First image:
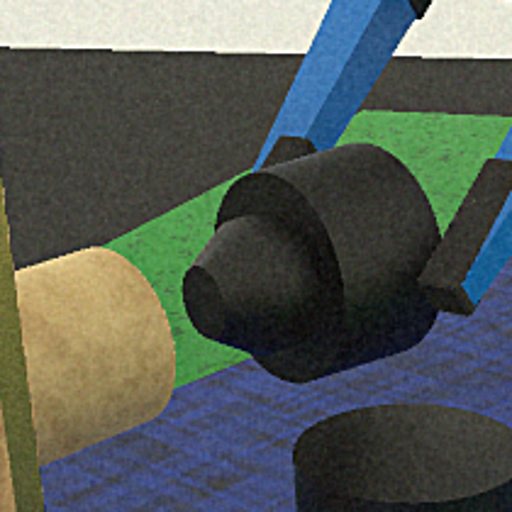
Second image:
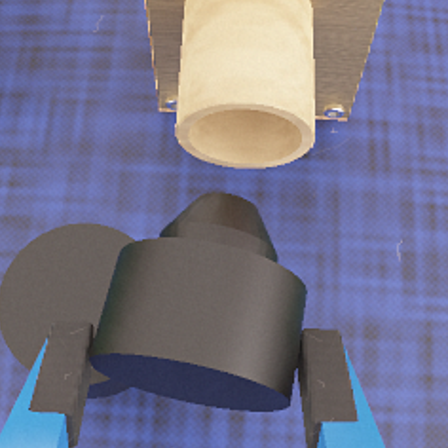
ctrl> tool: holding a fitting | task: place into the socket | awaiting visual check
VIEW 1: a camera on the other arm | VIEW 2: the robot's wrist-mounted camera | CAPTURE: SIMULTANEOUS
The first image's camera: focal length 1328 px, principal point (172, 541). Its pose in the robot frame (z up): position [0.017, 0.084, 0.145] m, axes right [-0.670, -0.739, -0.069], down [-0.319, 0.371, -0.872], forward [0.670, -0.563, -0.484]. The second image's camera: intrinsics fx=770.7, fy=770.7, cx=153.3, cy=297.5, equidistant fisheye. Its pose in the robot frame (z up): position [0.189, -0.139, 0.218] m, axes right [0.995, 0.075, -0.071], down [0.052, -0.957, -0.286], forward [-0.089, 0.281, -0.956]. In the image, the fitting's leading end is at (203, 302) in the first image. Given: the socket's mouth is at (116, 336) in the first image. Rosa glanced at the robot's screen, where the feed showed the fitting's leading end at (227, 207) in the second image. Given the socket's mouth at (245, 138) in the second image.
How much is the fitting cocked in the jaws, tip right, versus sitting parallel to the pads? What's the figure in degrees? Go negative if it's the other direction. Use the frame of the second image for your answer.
+10
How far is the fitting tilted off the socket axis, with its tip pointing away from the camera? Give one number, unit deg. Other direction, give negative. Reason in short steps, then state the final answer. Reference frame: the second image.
If it were straight, the fitting would be seen about 67° from end-on
It's seen about 66° from end-on
Its back end leans 67 - 66 = 1° towards the camera, so its tip points away from the camera
Answer: +1
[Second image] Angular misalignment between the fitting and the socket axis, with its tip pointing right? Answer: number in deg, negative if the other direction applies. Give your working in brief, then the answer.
Tip at (227, 207)
30 mm back along its center line: (199, 338)
If it were straight, that would be at (220, 342)
The difference has a component of 21.7 px left
At about 4.89 px/mm, that's 21.7 / 4.89 = 4.4 mm
Its back end leans asin(4.4 / 30) = 8° that way, so its tip points right
Answer: +8
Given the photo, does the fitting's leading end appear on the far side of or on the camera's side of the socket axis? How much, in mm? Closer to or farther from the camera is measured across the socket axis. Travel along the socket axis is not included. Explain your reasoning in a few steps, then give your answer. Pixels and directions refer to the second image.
The second image: tip at (227, 207), socket at (245, 138)
The first image: tip at (203, 302), socket at (116, 336)
Let g be the gap along the axis, d the offset away from the second image's camera, and s the offset to the right in the second image
s ≈ -3.4 mm
In the second image it looks 15.0 mm out along the axis: 0.88 g + 0.48 d + 0.01 s = 15.0
In the first image it looks -0.2 mm across the axis (down is positive): 0.9 d - 0.43 s = -0.2
Solving: g = 18.1 mm, d = -1.8 mm
Answer: 1.8 mm to the camera's side
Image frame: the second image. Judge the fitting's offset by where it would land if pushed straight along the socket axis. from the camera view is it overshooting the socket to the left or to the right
to the left
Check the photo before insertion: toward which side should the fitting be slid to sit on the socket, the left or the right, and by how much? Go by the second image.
The right, 3.4 mm
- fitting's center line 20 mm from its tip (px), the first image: (289, 275)
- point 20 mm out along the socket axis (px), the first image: (198, 305)
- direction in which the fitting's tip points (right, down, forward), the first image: [-0.83, 0.34, -0.45]
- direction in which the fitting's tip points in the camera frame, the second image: [0.22, -0.93, 0.28]
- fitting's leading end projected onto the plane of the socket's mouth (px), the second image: (230, 133)
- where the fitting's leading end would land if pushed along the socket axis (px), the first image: (128, 330)
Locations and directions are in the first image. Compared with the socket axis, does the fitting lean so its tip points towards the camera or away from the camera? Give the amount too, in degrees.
8° away
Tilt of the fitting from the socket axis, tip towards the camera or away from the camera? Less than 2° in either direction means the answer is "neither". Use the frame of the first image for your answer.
away
